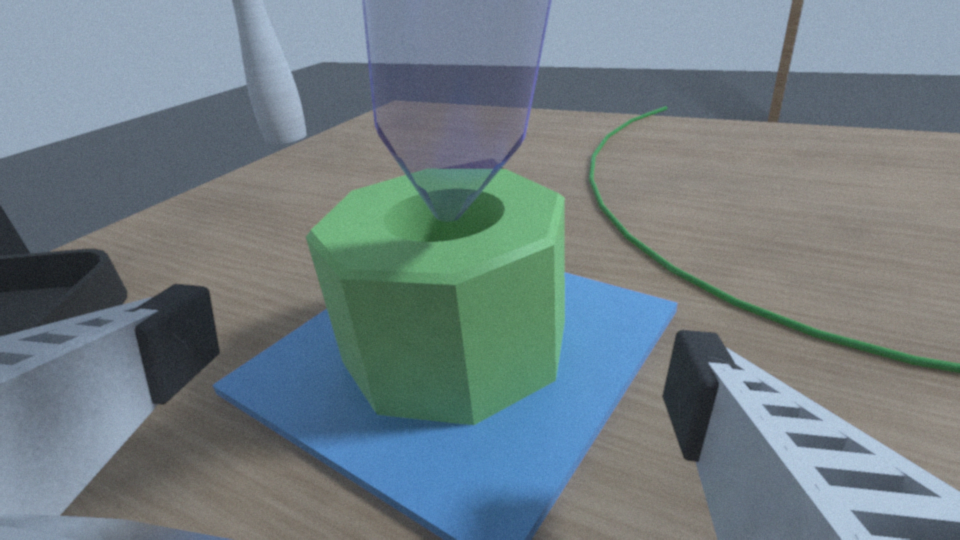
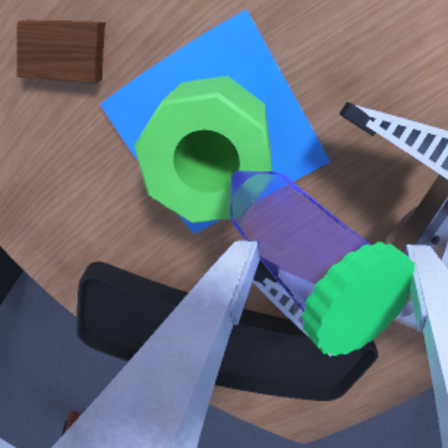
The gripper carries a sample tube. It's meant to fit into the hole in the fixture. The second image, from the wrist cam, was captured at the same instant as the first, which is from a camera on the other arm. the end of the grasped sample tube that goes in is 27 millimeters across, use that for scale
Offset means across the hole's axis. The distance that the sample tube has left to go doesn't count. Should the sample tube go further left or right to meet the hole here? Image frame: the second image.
left

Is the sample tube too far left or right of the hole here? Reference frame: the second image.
right

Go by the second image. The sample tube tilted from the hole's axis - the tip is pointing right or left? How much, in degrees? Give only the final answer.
left, 25°

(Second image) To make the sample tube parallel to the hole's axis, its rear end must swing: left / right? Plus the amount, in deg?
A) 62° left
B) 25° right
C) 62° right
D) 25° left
D
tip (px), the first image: (447, 209)
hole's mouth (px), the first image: (444, 212)
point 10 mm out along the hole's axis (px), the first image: (438, 174)
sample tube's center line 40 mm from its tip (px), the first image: (455, 35)
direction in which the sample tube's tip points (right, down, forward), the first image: [-0.09, 0.55, 0.83]
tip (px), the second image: (238, 177)
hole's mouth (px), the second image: (206, 162)
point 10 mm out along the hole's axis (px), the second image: (202, 172)
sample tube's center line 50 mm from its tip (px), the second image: (299, 241)
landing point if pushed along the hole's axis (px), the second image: (239, 170)
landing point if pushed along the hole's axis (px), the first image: (451, 240)
